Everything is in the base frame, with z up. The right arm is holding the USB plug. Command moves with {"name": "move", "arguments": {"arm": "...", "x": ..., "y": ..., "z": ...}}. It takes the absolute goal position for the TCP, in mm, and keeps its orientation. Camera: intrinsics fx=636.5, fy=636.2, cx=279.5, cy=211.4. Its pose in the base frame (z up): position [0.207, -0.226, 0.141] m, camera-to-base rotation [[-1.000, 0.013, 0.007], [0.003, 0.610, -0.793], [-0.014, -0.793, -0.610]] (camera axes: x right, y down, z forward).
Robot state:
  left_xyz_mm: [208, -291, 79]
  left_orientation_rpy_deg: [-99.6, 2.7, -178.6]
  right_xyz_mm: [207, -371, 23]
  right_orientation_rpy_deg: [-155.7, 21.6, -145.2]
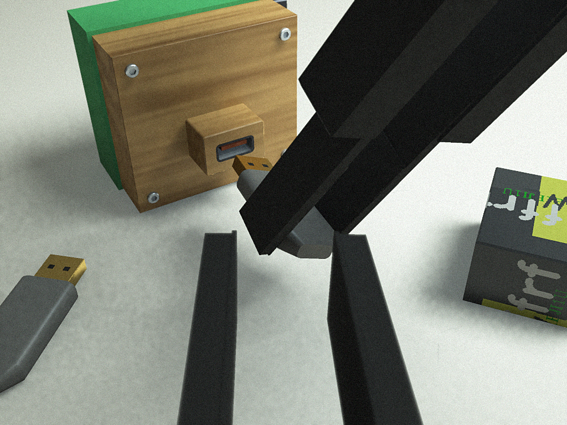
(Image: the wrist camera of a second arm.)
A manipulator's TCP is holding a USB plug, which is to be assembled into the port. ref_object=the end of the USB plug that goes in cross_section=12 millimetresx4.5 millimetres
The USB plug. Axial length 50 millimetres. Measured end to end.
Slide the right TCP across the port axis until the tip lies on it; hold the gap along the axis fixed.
{"name": "move", "arguments": {"arm": "right", "x": 207, "y": -371, "z": 23}}
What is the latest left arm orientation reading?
[-99.6, 2.7, -178.6]
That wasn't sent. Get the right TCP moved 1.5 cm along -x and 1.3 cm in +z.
{"name": "move", "arguments": {"arm": "right", "x": 192, "y": -371, "z": 36}}
